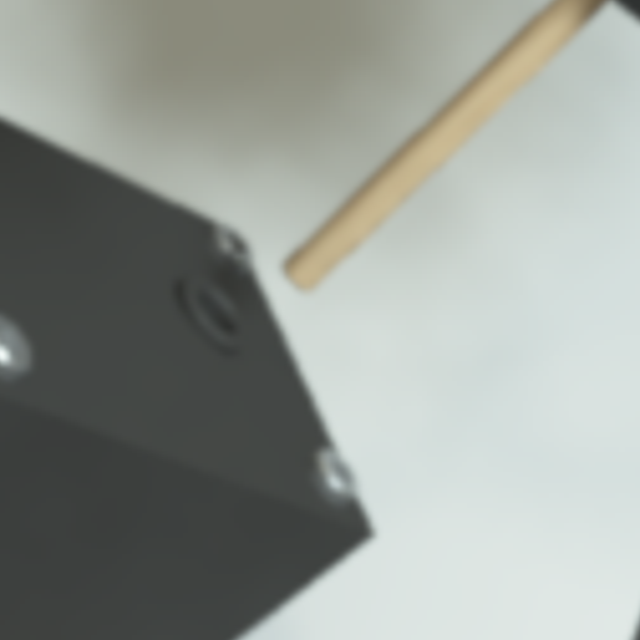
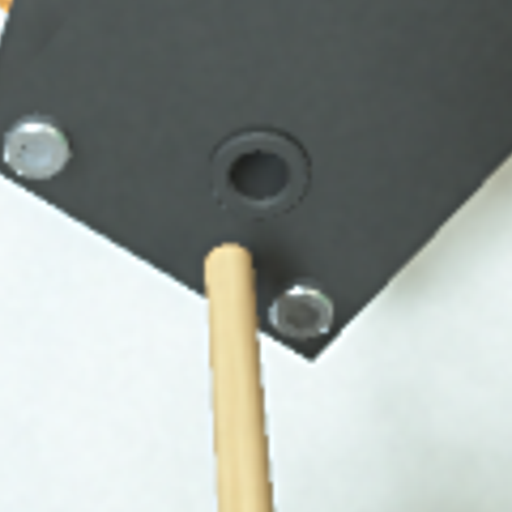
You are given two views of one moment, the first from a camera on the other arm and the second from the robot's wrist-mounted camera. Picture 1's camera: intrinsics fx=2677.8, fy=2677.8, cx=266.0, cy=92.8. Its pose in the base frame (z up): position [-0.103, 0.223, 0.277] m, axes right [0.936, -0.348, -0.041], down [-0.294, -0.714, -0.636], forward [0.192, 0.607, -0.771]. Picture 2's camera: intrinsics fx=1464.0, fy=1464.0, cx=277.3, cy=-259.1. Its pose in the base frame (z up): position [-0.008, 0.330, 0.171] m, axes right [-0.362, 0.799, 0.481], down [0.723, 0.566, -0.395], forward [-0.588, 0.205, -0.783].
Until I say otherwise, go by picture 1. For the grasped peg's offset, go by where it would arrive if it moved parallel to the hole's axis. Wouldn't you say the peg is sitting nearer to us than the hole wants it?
No
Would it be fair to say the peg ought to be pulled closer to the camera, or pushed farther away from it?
pulled
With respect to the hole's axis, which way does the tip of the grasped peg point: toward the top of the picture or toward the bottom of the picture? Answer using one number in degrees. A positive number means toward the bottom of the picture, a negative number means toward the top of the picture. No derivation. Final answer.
5
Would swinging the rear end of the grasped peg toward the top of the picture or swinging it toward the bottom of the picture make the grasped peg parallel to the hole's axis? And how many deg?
down, 5°
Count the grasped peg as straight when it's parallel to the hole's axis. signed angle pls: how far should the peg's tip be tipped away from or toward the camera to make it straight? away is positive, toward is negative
+4°
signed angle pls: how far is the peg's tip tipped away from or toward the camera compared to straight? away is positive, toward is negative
-4°
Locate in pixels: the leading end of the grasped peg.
(294, 279)
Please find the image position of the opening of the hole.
(218, 309)
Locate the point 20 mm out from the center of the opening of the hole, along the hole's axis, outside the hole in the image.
(355, 195)
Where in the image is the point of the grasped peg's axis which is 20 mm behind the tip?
(425, 151)
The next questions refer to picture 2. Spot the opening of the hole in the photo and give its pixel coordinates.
(259, 178)
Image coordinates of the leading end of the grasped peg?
(228, 259)
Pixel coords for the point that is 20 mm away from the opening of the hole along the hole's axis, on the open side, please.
(256, 327)
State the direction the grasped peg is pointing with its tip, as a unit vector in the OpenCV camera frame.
[-0.08, -0.41, 0.91]
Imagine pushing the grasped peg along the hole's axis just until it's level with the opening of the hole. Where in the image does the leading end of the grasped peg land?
(230, 207)
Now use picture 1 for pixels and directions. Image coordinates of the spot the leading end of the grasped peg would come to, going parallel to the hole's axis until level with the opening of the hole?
(243, 321)
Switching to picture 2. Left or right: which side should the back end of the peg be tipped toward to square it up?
Left
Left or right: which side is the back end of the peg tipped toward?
Right
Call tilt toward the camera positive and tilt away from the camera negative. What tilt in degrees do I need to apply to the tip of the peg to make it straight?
-4°
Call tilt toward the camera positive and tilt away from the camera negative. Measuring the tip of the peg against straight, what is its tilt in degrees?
+4°
